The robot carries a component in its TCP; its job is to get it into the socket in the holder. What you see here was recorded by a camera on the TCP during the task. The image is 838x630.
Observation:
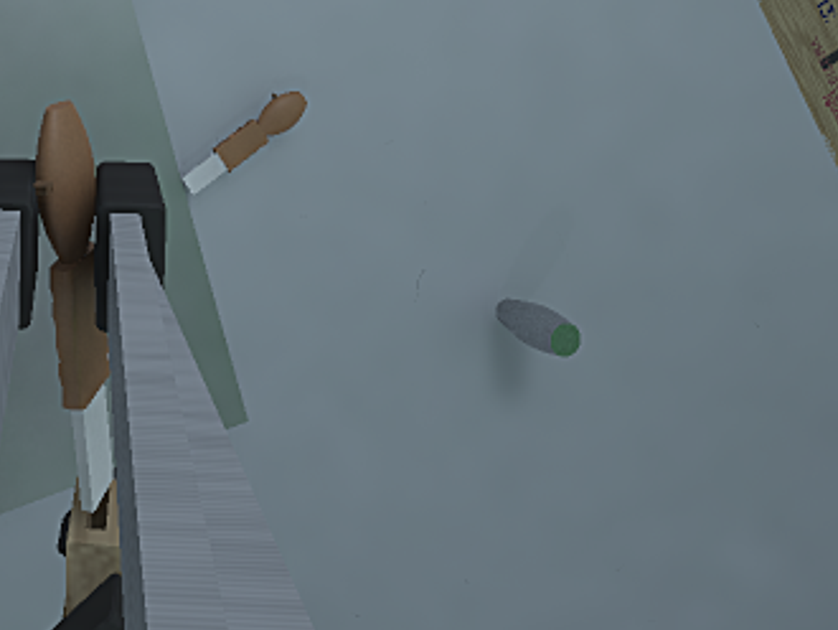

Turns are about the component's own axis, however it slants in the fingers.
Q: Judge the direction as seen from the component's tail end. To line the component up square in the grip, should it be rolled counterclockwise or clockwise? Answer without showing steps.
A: counterclockwise
